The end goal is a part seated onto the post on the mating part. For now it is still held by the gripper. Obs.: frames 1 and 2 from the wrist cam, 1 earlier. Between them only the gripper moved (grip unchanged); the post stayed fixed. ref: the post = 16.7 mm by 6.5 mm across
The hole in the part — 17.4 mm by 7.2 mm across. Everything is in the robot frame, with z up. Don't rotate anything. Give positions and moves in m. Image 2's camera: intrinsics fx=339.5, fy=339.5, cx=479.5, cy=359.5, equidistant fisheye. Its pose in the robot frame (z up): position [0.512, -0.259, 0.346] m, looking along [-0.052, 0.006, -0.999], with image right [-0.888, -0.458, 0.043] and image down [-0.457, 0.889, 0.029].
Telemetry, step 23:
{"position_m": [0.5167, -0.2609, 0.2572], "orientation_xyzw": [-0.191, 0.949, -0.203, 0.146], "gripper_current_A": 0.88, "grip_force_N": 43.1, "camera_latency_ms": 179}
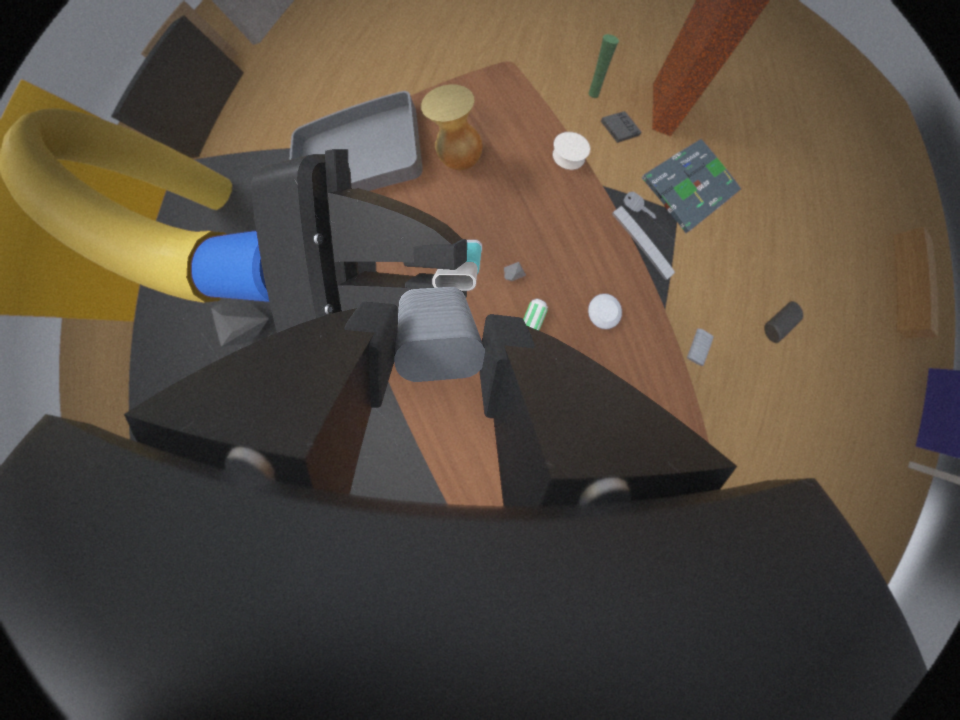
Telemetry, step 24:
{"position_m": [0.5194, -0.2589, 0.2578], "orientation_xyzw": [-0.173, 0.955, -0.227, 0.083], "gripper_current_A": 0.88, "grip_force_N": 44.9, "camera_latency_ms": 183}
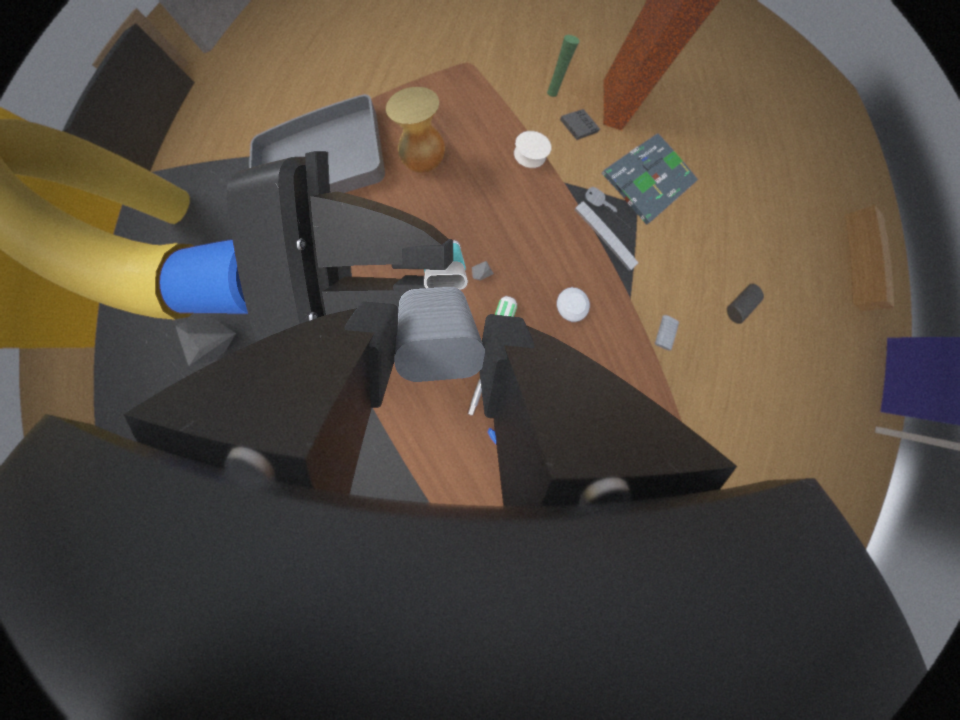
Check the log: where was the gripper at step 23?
[0.5167, -0.2609, 0.2572]

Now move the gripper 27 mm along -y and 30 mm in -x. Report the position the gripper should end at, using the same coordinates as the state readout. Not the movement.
[0.4894, -0.2859, 0.2578]

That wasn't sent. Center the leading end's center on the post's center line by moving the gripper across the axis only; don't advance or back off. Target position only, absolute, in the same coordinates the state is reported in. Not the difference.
[0.5154, -0.2614, 0.2576]
